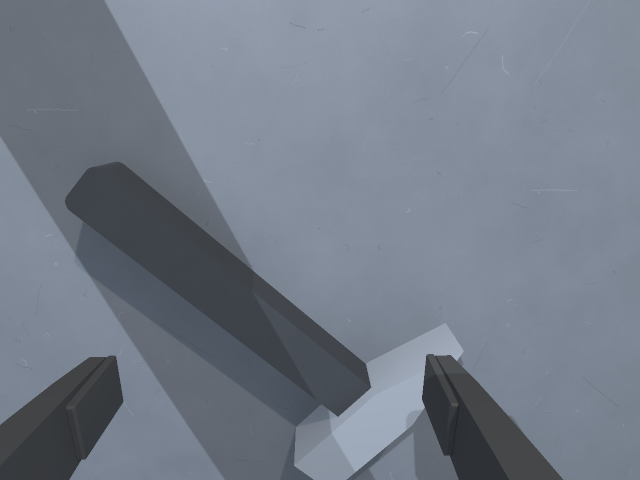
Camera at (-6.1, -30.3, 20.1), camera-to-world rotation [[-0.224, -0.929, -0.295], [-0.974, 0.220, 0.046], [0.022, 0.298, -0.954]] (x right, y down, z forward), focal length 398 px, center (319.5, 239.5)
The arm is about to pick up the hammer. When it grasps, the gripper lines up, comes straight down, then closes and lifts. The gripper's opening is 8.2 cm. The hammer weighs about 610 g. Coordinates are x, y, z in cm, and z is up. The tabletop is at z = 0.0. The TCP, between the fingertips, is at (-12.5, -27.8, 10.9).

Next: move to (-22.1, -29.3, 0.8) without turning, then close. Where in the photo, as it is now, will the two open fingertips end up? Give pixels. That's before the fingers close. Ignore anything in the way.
(286, 400) and (426, 399)

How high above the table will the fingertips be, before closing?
0.8 cm

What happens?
It's held firmly, and lifts cleanly.

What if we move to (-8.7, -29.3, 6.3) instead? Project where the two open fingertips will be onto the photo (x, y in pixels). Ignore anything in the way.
(180, 195) and (414, 196)

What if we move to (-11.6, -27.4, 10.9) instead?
(93, 354) and (403, 352)

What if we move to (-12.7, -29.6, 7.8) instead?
(212, 317) and (451, 316)

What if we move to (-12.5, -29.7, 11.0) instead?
(189, 365) and (496, 364)

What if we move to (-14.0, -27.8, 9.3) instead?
(160, 386) and (417, 384)

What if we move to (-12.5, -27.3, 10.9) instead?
(101, 382) and (404, 380)
